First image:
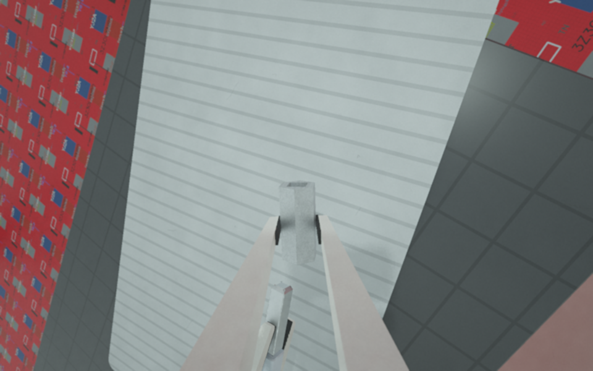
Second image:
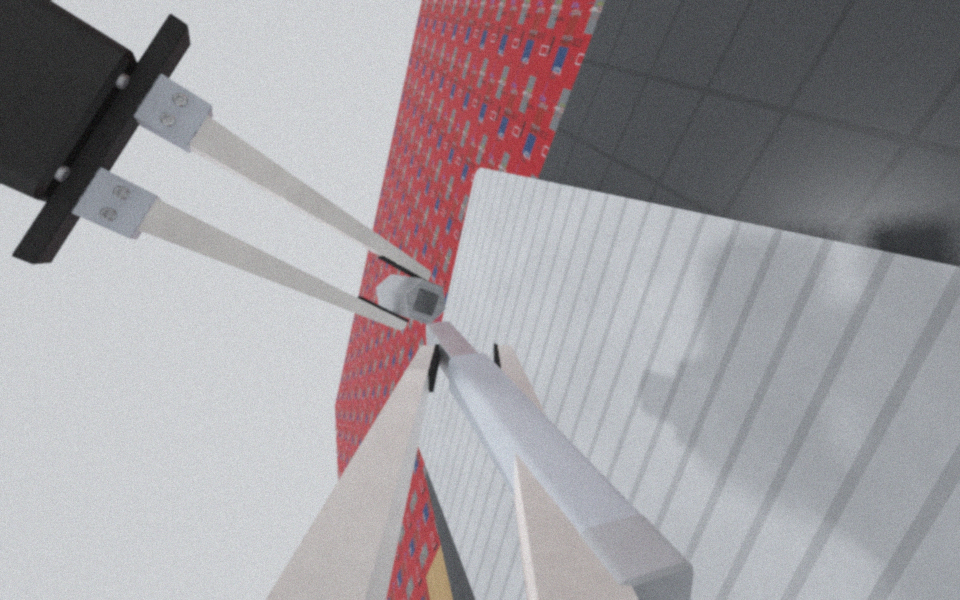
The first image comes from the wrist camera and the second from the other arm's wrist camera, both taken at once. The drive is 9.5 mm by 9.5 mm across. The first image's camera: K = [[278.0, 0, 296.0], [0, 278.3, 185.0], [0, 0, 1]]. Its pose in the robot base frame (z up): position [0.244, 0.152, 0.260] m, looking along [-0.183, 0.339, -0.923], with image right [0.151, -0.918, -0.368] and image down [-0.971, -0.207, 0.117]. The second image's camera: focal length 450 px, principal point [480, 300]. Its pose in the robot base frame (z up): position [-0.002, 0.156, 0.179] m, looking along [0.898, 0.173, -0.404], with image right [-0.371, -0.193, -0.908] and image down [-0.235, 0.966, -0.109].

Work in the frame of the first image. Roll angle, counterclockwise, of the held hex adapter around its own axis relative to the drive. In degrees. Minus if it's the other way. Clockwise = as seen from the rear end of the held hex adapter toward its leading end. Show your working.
Across its leading end, its midline runs from [284, 255] to [315, 256]
Matched to the drive, that would run from [286, 252] to [313, 260]
So it's rolled about 25° counterclockwise
So: 25

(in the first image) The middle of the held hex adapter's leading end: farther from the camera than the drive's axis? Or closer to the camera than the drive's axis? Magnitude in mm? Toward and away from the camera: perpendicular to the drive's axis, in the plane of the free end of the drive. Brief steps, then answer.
The first image: leading end at [299, 256], drive at [282, 285]
The second image: leading end at [426, 302], drive at [437, 332]
Let g be the gap along the axis, d the offset away from the first image's camera, and s the offset to the right in the first image
s ≈ 6.4 mm
In the first image it looks 16.6 mm out along the axis: 0.89 g + 0.46 d - 0.01 s = 16.6
In the second image it looks 13.2 mm out along the axis: 0.37 g - 0.83 d + 0.41 s = 13.2
Solving: g = 20.6 mm, d = -3.6 mm
So: 3.6 mm closer

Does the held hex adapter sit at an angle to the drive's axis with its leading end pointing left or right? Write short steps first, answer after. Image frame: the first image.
Leading end at [299, 256]
30 mm back along its center line: [297, 204]
If it were straight, that would be at [309, 203]
The difference has a component of 11.2 px left
At about 1.87 px/mm, that's 11.2 / 1.87 = 6.0 mm
Its rear end leans asin(6.0 / 30) = 12° that way, so its leading end points right
So: Right

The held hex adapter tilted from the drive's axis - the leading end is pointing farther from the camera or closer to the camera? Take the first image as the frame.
Farther
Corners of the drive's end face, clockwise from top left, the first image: [273, 284], [281, 280], [292, 285], [284, 290]
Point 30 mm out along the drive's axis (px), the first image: [291, 235]
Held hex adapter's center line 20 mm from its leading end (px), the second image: [409, 297]
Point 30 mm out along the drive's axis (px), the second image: [422, 313]
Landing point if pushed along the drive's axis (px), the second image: [437, 314]
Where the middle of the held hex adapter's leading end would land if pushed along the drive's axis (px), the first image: [293, 290]

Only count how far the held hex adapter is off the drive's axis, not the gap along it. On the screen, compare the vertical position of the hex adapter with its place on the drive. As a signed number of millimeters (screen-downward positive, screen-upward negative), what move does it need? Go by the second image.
+7.3 mm

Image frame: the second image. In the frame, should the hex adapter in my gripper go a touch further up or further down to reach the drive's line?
down

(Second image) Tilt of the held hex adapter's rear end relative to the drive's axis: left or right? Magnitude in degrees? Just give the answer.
12 deg left

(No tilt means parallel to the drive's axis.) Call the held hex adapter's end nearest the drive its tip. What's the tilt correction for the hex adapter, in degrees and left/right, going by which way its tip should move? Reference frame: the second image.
12° left
